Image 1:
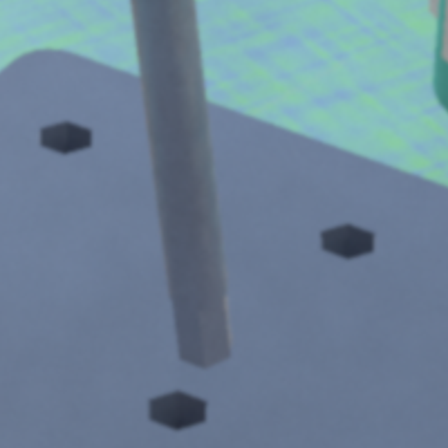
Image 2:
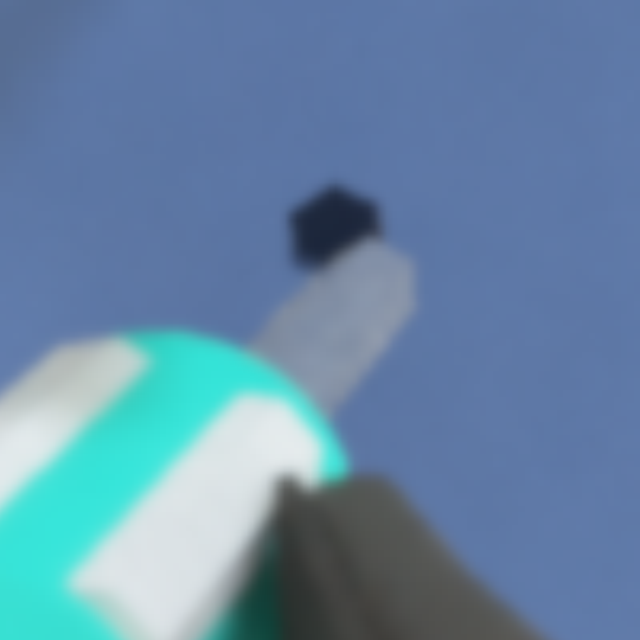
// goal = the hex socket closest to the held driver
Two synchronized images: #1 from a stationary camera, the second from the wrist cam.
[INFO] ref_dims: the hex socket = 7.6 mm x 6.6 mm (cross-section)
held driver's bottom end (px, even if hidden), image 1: (205, 349)
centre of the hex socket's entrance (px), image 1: (177, 410)
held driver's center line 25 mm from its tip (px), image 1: (186, 195)
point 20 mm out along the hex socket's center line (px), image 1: (182, 268)
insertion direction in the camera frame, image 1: [-0.03, 0.81, 0.58]
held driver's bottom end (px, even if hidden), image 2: (372, 284)
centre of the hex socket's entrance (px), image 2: (336, 235)
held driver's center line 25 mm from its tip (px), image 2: (306, 359)
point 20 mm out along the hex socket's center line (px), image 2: (349, 285)
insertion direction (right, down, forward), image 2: [0.11, -0.31, 0.94]
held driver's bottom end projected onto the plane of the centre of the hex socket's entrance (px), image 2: (366, 264)
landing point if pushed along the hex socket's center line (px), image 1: (203, 407)
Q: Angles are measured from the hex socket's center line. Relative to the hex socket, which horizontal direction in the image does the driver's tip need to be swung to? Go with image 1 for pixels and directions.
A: Left
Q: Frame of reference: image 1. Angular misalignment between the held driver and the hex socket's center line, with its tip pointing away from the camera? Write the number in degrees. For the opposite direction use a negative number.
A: 11
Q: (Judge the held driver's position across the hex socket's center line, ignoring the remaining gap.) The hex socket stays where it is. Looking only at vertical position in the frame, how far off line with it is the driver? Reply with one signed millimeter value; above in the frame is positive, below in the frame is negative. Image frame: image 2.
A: -2.0 mm
